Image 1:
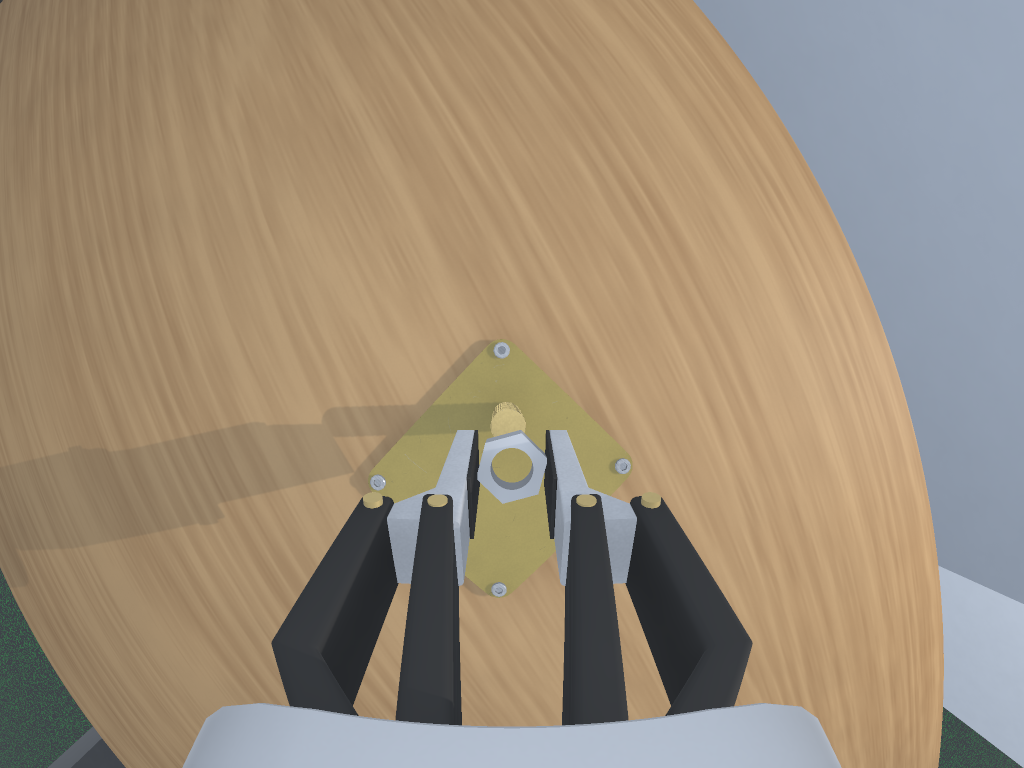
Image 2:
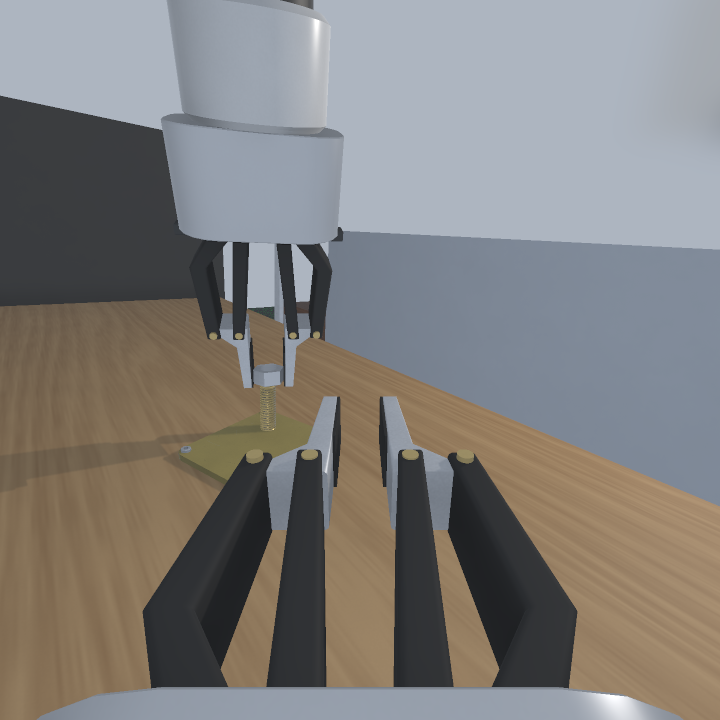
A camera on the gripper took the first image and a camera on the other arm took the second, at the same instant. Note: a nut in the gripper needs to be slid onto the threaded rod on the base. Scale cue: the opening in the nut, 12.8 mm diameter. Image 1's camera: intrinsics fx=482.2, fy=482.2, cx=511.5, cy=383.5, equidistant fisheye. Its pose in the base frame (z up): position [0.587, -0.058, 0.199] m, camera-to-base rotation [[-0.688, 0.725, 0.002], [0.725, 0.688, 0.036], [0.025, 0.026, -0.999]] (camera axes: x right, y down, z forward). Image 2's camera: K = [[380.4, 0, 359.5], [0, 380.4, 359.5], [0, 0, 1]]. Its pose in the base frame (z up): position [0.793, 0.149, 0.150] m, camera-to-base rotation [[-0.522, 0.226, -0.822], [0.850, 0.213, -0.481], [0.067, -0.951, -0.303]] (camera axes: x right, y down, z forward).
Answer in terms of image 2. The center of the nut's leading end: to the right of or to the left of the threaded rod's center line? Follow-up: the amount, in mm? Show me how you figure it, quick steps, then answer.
Leading end at (268, 381), threaded rod at (267, 384)
Gap along the axis ≈ 6.7 mm
Pushed straight on, it lands at (269, 390)
Its miss has a component of 1.1 px to the right
Scale that way ≈ 1.39 px/mm
Offset = 1.1 / 1.39 = 0.8 mm
=> right, 0.8 mm
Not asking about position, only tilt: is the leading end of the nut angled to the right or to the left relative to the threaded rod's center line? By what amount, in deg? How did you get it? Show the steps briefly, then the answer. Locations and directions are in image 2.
Leading end at (268, 381)
10 mm back along its center line: (268, 368)
If it were straight, that would be at (268, 368)
The difference has a component of 0.4 px to the left
At about 1.45 px/mm, that's 0.4 / 1.45 = 0.3 mm
Its tail end leans asin(0.3 / 10) = 2° that way, so its leading end points to the right
=> right, 2°
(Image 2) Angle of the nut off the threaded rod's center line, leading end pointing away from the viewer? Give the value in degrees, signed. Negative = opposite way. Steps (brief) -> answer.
If it were straight, the nut would be seen about 69° from end-on
It's seen about 70° from end-on
Its tail end leans 70 - 69 = 1° away from the viewer, so its leading end points toward the viewer
=> -1
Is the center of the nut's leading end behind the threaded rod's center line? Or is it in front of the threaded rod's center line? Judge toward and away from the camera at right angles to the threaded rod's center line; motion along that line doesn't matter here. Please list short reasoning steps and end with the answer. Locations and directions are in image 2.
Leading end at (268, 381), threaded rod at (267, 384)
Gap along the axis ≈ 6.7 mm
Pushed straight on, it lands at (269, 390)
Its miss has a component of 5.6 px toward the viewer
Scale that way ≈ 0.51 px/mm
Offset = 5.6 / 0.51 = 11.0 mm
=> in front
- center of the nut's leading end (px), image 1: (511, 463)
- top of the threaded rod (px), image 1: (508, 426)
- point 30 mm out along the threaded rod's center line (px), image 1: (510, 439)
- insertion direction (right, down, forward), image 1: [-0.02, -0.03, 1.00]
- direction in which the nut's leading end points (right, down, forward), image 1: [0.00, -0.01, 1.00]
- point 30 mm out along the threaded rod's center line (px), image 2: (267, 346)
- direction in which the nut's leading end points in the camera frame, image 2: [-0.04, 0.95, 0.30]
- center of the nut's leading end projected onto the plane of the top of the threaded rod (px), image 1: (511, 459)
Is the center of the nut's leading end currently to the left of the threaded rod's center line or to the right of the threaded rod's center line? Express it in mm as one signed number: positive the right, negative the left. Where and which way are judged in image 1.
1.0
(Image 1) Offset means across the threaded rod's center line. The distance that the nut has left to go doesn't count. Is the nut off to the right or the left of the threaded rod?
It's off to the right.
